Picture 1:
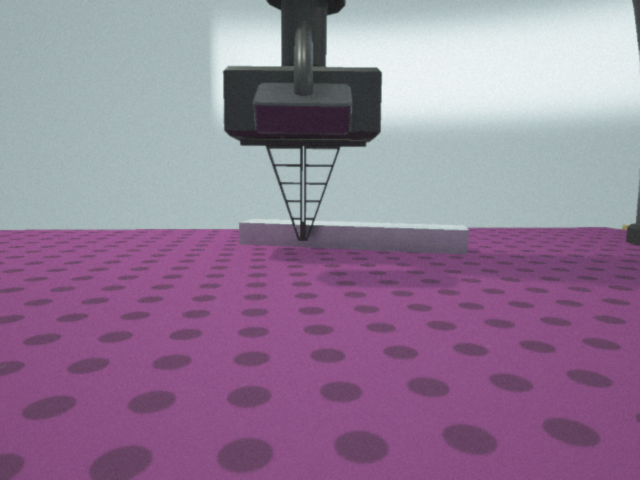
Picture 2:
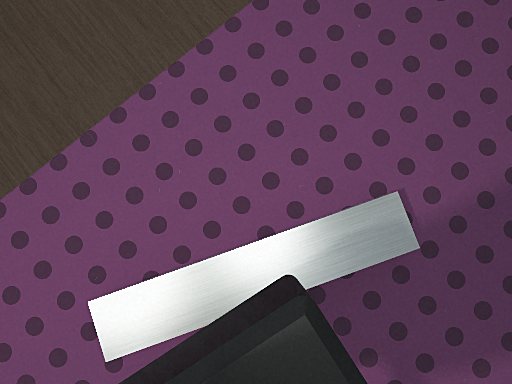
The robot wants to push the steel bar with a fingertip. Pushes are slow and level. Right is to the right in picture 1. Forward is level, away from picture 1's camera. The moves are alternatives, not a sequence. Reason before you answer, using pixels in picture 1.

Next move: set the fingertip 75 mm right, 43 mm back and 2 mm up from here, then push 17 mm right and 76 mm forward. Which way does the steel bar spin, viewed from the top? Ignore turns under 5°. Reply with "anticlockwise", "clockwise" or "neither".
Center of mass: (350, 235)
Path: (388, 246) to (394, 235)
Looking along the push, its line passes 43 mm right of the center of mass.
Pushing on the right turns it counterclockwise.
Answer: anticlockwise

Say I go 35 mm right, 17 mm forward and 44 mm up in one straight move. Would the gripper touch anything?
Path of the gripper's tip: (302, 240) to (339, 194)
Height above the table: 9 mm to 53 mm
Nothing is in the way.
Answer: No.

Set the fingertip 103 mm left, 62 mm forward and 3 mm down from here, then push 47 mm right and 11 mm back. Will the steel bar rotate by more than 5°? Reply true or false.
Center of mass: (350, 235)
Path: (211, 234) to (252, 236)
The line of the push goes through the center of mass.
That leaves almost no lever to turn it.
Answer: false

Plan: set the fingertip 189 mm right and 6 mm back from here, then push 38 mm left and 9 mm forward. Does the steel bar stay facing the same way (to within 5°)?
Center of mass: (350, 235)
Path: (503, 243) to (460, 241)
The line of the push goes through the center of mass.
That leaves almost no lever to turn it.
Answer: Yes

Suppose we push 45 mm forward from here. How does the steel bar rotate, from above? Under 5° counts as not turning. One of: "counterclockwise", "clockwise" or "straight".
Center of mass: (350, 235)
Path: (302, 240) to (304, 234)
Looking along the push, its line passes 47 mm left of the center of mass.
Pushing on the left turns it clockwise.
Answer: clockwise

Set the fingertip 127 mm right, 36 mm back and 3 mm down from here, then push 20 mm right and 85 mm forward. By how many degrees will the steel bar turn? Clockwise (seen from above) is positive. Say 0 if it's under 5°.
Center of mass: (350, 235)
Path: (447, 251) to (442, 238)
Looking along the push, its line passes 93 mm right of the center of mass.
Pushing on the right turns it counterclockwise.
Answer: -27

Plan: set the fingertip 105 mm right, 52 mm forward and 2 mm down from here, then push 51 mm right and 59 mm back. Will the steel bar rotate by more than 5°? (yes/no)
Center of mass: (350, 235)
Path: (403, 236) to (468, 245)
Looking along the push, its line passes 61 mm left of the center of mass.
Pushing on the left turns it clockwise.
Answer: yes

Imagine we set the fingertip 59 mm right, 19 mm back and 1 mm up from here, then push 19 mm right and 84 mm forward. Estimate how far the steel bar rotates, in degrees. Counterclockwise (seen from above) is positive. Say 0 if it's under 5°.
Center of mass: (350, 235)
Path: (367, 242) to (376, 232)
Looking along the push, its line passes 22 mm right of the center of mass.
Pushing on the right turns it counterclockwise.
Answer: 33
